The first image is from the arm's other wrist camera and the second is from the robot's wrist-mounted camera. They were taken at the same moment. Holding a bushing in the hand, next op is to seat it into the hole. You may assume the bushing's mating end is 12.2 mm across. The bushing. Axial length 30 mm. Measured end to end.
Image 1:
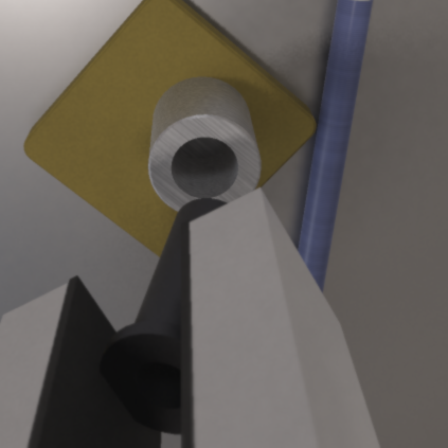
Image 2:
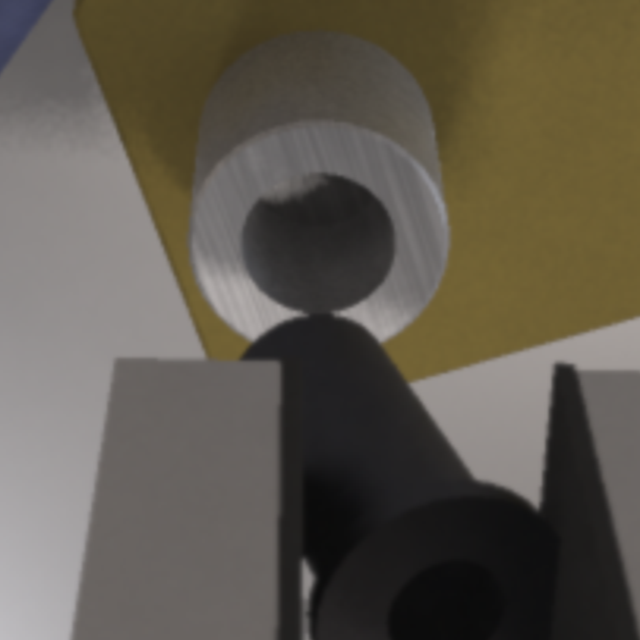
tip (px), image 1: (212, 230)
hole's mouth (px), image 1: (204, 168)
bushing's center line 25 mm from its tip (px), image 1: (173, 355)
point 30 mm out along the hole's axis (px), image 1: (211, 257)
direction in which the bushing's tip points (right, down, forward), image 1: [0.25, -0.40, 0.88]
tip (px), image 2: (309, 389)
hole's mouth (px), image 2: (318, 244)
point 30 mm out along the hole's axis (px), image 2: (322, 424)
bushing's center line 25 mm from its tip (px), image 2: (421, 572)
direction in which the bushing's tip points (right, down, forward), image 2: [-0.27, -0.47, 0.84]
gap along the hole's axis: 23.8 mm
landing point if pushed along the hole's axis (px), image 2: (307, 250)
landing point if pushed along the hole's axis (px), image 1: (207, 163)
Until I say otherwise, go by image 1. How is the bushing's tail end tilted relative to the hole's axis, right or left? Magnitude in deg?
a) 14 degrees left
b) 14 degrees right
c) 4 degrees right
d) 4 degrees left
a
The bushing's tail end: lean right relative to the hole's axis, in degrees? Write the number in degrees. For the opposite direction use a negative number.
-14
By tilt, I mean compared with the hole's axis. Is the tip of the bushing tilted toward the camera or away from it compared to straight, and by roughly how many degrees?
Toward the camera, 7°
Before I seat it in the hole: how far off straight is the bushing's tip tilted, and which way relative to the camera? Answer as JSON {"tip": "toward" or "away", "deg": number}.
{"tip": "toward", "deg": 7}
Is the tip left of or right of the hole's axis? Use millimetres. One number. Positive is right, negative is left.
0.5
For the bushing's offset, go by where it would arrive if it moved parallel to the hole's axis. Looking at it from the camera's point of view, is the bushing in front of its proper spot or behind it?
front
